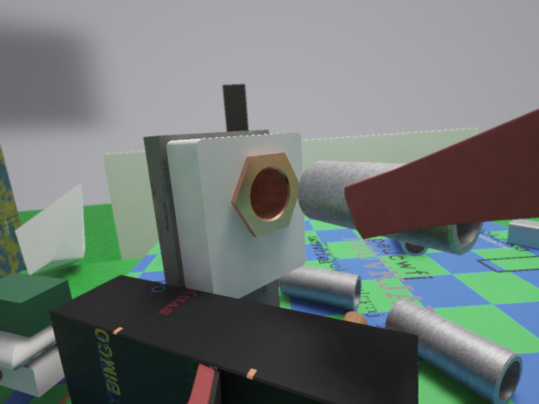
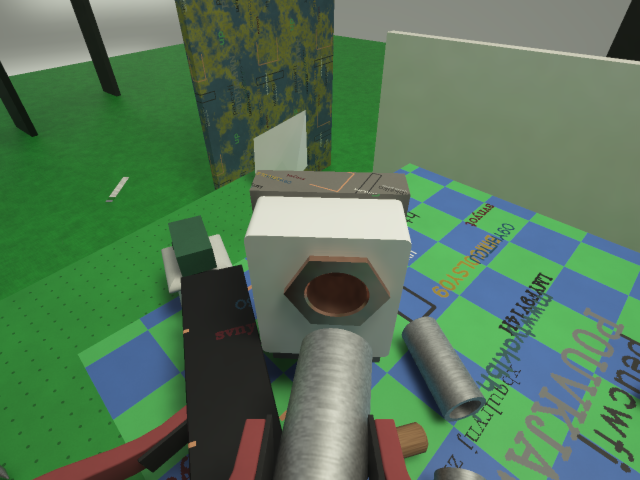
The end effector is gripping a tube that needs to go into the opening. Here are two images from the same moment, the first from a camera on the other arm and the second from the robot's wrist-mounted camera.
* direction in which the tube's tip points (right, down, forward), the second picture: [0.15, -0.62, 0.77]
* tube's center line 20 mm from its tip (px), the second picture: [329, 404]

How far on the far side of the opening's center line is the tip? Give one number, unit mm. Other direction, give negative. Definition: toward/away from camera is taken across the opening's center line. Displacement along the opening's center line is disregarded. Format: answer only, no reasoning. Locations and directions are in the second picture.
-5

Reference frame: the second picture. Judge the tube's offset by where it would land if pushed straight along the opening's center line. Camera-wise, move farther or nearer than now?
Farther
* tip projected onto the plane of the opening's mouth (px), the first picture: [270, 185]
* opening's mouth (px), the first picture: [271, 194]

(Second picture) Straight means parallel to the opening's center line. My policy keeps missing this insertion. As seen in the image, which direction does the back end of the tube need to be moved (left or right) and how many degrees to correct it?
Right, 6 degrees

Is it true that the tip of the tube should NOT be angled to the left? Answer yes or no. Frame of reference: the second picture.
no
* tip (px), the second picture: [336, 350]
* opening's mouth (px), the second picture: [336, 295]
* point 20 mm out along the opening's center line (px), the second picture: [336, 333]
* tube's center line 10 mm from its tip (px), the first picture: [337, 193]
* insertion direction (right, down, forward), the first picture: [-0.68, -0.12, 0.72]
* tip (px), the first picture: [319, 190]
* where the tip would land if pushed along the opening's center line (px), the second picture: [337, 288]
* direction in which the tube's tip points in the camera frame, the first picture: [-0.61, -0.14, 0.78]
